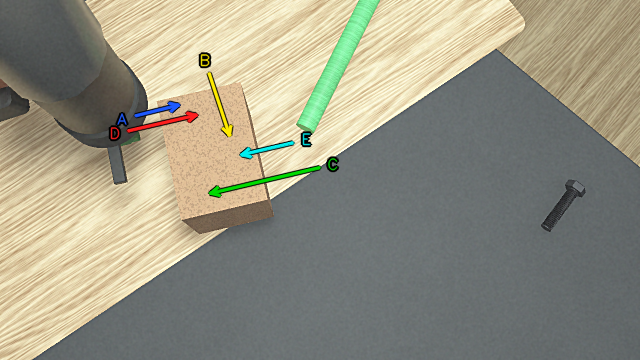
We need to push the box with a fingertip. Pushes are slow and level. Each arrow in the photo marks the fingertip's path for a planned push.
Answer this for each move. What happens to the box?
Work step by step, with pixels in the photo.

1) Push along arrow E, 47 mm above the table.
Center of mass: (218, 162)
Path: (292, 142) to (241, 154)
Looking along the push, its line passes 1 mm right of the center of mass.
That leaves almost no lever to turn it.
Answer: It slides along with almost no turn.
